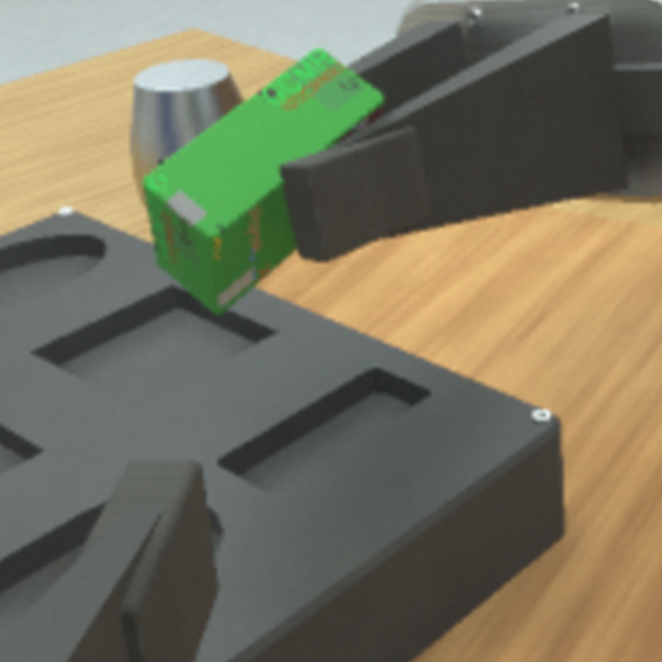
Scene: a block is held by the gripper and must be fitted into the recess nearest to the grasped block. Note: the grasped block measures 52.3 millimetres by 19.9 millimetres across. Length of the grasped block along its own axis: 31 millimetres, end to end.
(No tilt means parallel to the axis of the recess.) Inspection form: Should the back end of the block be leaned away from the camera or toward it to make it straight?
The back end should be leaned 32° away from the camera.
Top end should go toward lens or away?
away
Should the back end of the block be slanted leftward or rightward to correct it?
It should be slanted leftward.
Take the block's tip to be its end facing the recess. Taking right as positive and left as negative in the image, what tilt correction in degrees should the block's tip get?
5°
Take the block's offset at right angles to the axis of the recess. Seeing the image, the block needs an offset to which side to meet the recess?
The right
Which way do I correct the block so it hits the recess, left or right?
right
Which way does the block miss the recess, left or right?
left
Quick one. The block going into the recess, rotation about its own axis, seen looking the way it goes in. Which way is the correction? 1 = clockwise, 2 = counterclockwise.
1
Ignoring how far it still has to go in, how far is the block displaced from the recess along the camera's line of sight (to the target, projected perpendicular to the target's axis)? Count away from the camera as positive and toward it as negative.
+7.6 mm
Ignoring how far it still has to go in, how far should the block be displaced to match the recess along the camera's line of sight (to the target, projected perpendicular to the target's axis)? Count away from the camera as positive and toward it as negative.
-7.6 mm
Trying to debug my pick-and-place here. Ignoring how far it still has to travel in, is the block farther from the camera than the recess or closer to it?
Farther
